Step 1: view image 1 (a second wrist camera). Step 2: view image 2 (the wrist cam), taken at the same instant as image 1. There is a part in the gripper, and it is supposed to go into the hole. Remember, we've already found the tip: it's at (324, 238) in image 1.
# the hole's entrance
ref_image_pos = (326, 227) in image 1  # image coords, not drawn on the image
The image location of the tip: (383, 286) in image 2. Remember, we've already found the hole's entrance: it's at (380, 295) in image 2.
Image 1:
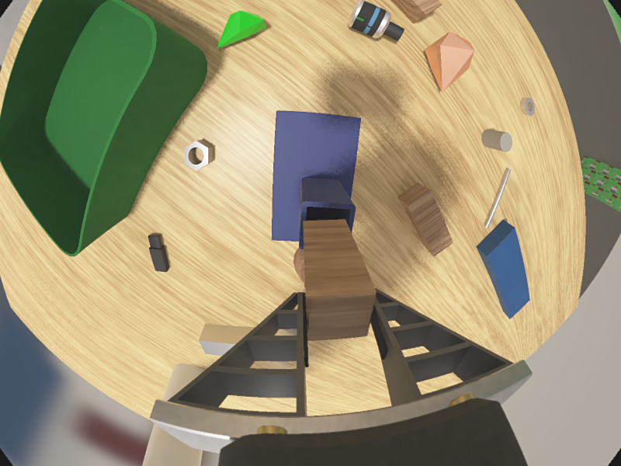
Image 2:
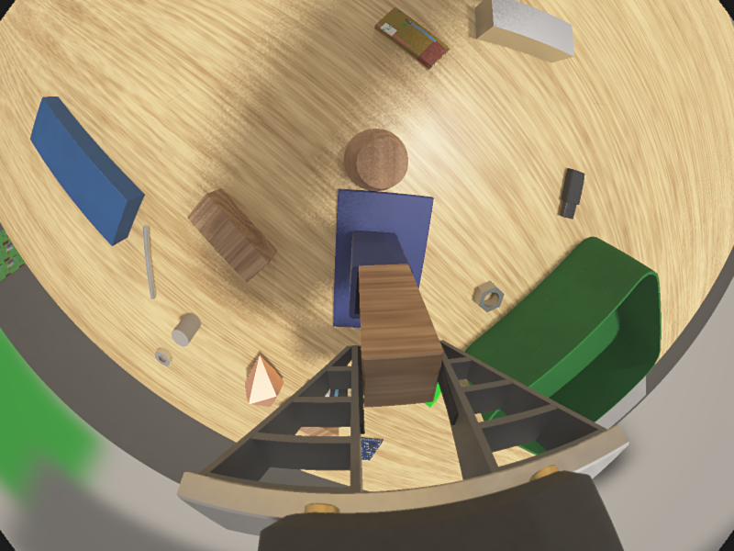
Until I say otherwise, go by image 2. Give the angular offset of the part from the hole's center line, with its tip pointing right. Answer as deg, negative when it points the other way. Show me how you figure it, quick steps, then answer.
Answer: Tip at (383, 286)
50 mm back along its center line: (398, 365)
If it were straight, that would be at (398, 365)
The difference has a component of 0.1 px left
At about 3.36 px/mm, that's 0.1 / 3.36 = 0.0 mm
Its back end leans asin(0.0 / 50) = 0° that way
Answer: 0

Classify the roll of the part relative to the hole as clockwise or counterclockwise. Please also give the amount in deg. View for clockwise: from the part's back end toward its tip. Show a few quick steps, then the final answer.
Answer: Across its tip, its midline runs from (360, 287) to (405, 285)
Matched to the hole, that would run from (360, 284) to (405, 287)
So it's rolled about 6° counterclockwise
Answer: 6° counterclockwise

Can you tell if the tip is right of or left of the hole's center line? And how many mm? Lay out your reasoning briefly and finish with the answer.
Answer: Tip at (383, 286), hole at (380, 295)
Gap along the axis ≈ 1.4 mm
Pushed straight in, it lands at (383, 284)
Its miss has a component of 4.8 px right
Scale that way ≈ 2.19 px/mm
Offset = 4.8 / 2.19 = 2.2 mm
Answer: 2.2 mm right

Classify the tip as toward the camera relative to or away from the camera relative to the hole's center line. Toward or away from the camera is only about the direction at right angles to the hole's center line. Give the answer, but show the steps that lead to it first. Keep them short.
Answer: Image 2: tip at (383, 286), hole at (380, 295)
Image 1: tip at (324, 238), hole at (326, 227)
Let g be the gap along the axis, d the offset away from image 2's camera, and s the offset to the right in image 2
s ≈ 2.2 mm
In image 2 it looks -3.7 mm out along the axis: 0.51 g + 0.86 d - 0.01 s = -3.7
In image 1 it looks 5.0 mm out along the axis: 0.43 g - 0.9 d - 0.06 s = 5.0
Solving: g = 1.3 mm, d = -5.1 mm
Answer: Toward

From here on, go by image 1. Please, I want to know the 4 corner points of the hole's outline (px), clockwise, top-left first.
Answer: (306, 206), (350, 209), (344, 247), (303, 245)

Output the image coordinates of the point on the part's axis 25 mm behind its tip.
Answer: (329, 264)

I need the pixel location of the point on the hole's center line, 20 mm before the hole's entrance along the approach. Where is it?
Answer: (331, 246)

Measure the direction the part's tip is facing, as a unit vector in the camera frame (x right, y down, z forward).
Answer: [-0.04, -0.44, 0.90]

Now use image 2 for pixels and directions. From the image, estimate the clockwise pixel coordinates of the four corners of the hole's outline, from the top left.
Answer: (357, 271), (407, 274), (400, 315), (354, 314)

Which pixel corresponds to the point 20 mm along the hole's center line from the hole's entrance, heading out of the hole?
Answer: (384, 320)

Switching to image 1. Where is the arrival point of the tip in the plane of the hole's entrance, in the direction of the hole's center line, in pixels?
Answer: (324, 237)
